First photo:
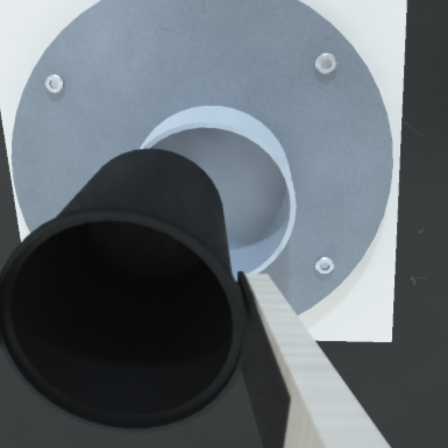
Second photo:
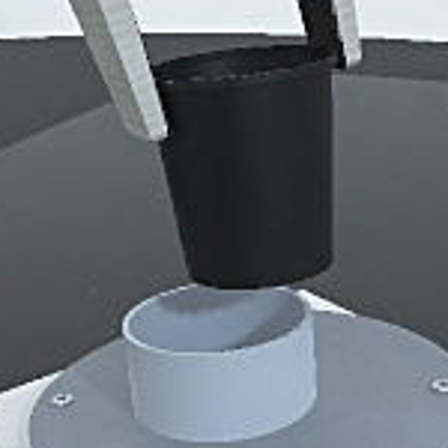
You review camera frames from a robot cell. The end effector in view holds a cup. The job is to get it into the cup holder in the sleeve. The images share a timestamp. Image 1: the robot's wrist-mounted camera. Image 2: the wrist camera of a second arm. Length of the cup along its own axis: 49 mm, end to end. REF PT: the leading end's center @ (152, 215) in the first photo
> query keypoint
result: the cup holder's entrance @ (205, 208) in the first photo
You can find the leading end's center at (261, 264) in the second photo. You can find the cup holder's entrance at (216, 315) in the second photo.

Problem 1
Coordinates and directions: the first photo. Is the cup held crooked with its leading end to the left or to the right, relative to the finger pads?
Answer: Right
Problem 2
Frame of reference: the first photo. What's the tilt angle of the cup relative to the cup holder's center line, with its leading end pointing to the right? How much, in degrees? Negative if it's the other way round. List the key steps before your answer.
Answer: Leading end at (152, 215)
30 mm back along its center line: (133, 275)
If it were straight, that would be at (130, 268)
The difference has a component of 4.5 px to the right
At about 5.01 px/mm, that's 4.5 / 5.01 = 0.9 mm
Its tail end leans asin(0.9 / 30) = 2° that way, so its leading end points to the left
=> -2
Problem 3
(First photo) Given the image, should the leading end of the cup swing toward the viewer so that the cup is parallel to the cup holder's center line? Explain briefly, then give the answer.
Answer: Leading end at (152, 215)
30 mm back along its center line: (133, 275)
If it were straight, that would be at (130, 268)
The difference has a component of 6.0 px away from the viewer
At about 4.47 px/mm, that's 6.0 / 4.47 = 1.3 mm
Its tail end leans asin(1.3 / 30) = 2° that way, so its leading end points toward the viewer
=> No
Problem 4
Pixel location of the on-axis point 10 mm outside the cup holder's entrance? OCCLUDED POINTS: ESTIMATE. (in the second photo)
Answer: (213, 276)
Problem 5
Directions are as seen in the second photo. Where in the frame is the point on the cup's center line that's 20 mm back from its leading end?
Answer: (251, 184)
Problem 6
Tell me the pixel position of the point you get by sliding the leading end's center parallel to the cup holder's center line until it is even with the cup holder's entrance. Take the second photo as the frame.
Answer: (264, 304)
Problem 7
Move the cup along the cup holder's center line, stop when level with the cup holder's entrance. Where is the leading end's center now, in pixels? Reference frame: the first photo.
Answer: (157, 202)
